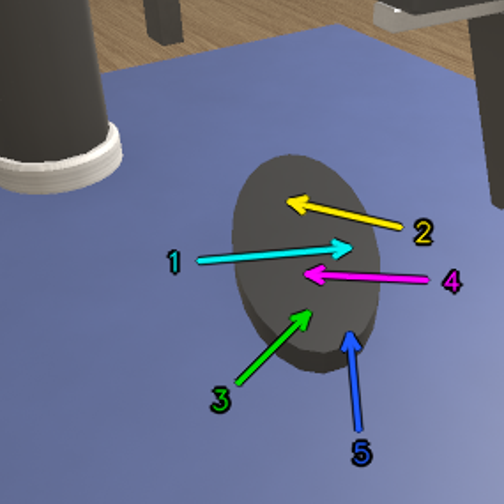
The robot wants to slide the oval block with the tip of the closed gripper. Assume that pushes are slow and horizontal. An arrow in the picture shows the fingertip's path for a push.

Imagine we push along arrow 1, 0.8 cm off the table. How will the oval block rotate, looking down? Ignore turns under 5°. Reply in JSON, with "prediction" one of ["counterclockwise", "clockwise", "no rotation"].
{"prediction": "counterclockwise"}
